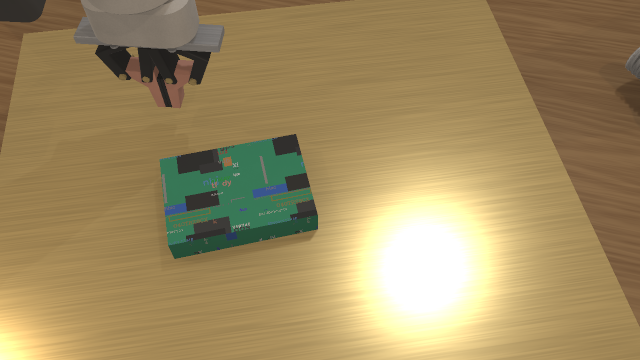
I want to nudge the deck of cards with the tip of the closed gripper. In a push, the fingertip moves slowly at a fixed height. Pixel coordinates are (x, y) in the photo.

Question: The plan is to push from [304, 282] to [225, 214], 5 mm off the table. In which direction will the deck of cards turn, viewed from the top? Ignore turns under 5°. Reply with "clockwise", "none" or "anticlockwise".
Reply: clockwise
